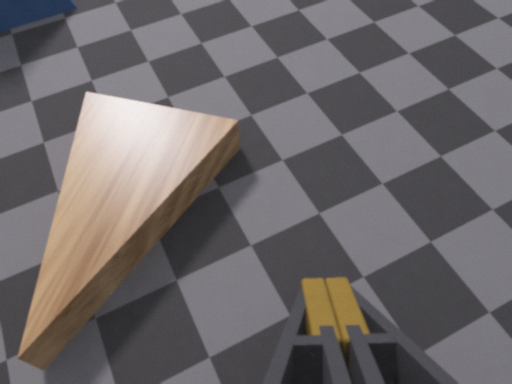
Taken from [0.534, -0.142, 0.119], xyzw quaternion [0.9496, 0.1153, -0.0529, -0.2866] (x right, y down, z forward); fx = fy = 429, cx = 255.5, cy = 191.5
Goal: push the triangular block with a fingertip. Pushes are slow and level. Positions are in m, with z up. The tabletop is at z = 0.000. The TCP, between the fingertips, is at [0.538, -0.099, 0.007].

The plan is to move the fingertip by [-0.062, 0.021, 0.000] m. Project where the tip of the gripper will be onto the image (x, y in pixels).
[142, 190]

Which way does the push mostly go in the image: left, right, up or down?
left

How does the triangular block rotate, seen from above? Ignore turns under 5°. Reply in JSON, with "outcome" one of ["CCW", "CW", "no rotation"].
{"outcome": "no rotation"}
